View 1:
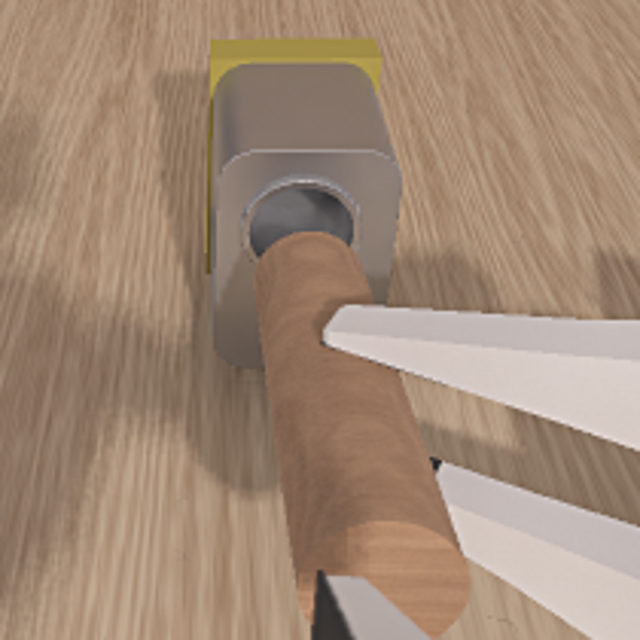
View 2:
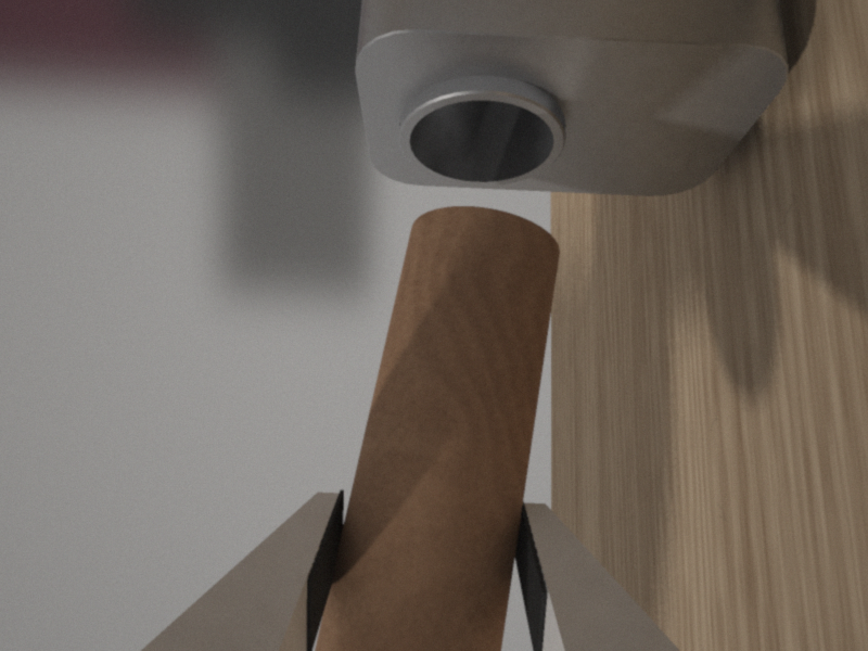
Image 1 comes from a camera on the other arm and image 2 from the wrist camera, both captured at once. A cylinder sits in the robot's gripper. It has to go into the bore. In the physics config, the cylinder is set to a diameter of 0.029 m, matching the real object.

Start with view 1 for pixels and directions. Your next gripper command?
Tilt the cylinder's rear end 2.3° left and 8.0° away from the camera, pivoting on its tip. Shift the cylinder 1.2 mm towards the camera. Then guide it straight in.
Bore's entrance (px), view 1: [301, 232]
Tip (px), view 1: [307, 280]
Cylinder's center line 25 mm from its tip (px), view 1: [318, 326]
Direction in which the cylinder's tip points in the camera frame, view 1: [0.08, -0.43, 0.90]
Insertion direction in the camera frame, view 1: [0.09, -0.56, 0.82]
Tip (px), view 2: [484, 244]
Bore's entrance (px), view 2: [481, 145]
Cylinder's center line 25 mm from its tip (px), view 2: [461, 367]
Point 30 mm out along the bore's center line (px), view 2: [476, 282]
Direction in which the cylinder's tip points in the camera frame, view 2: [0.19, -0.93, 0.30]
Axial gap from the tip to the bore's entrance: 22.0 mm
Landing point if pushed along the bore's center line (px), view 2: [487, 145]
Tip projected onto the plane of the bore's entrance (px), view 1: [301, 236]
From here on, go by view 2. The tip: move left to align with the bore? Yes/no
Yes
